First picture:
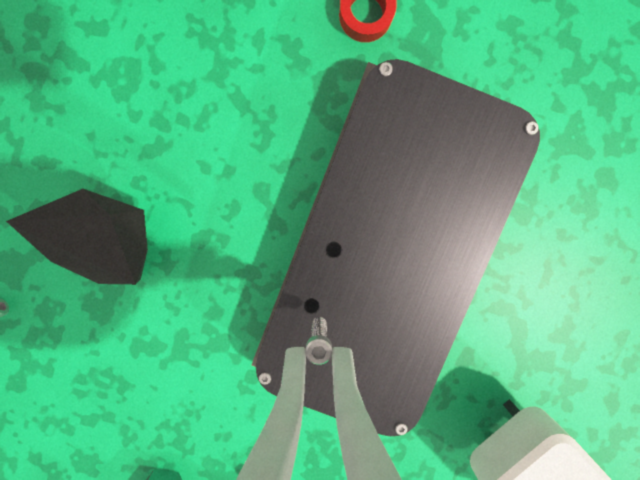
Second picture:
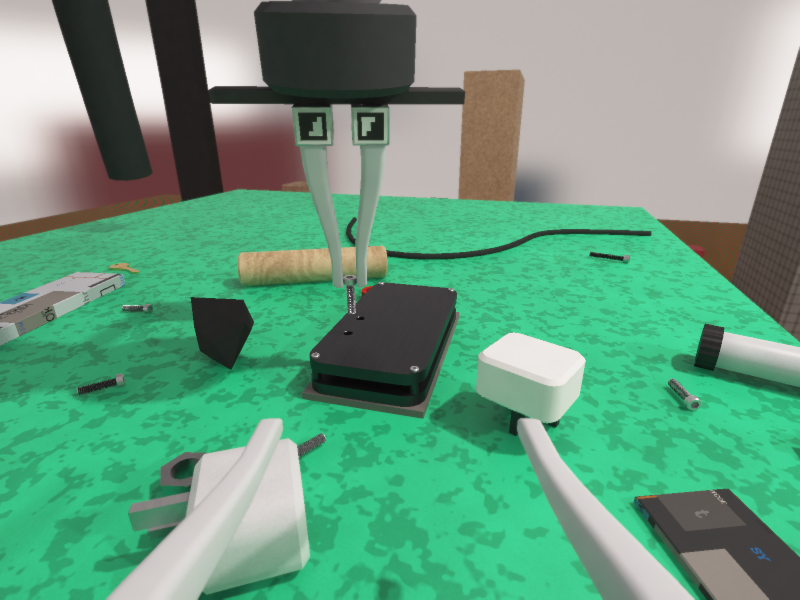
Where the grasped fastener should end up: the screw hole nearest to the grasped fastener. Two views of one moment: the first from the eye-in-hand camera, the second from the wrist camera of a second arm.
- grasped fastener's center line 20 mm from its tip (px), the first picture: (318, 348)
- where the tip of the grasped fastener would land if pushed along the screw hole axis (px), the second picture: (352, 334)
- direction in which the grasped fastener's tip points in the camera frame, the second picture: [0.00, 0.91, 0.42]
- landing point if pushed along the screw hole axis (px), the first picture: (319, 311)
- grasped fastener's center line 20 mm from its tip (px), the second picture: (350, 281)

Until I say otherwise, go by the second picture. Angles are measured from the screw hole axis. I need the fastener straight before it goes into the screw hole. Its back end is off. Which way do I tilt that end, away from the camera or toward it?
Away from the camera.

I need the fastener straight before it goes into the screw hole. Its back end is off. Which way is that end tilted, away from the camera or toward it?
Toward the camera.
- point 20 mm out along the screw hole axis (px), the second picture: (346, 302)
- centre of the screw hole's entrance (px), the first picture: (311, 306)
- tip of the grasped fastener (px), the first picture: (319, 323)
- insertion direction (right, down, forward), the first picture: [0.00, -0.11, 0.99]
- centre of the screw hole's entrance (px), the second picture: (347, 332)

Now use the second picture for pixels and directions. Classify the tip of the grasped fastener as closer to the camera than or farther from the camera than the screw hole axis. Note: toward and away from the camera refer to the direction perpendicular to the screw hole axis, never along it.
closer
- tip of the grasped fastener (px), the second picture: (351, 312)

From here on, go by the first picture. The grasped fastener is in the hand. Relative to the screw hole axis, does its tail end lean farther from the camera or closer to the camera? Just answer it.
farther
